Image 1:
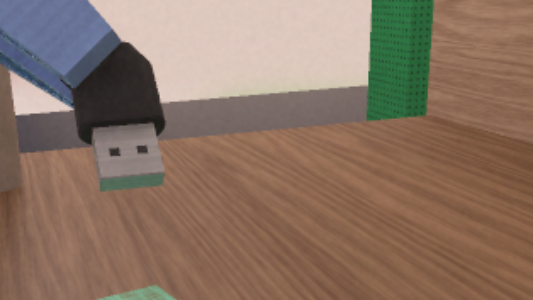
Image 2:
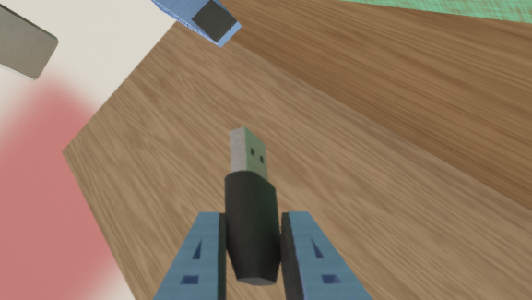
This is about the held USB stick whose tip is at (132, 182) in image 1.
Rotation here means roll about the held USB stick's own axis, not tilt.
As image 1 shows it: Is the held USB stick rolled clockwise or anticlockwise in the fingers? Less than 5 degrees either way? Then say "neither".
Clockwise
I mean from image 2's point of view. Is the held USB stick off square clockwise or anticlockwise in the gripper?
Anticlockwise
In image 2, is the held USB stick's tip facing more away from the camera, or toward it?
Away
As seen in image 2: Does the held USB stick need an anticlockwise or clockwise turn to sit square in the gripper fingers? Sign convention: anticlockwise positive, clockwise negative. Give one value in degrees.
-29
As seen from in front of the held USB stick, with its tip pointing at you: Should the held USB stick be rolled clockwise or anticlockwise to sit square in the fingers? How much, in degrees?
Anticlockwise, 29 degrees
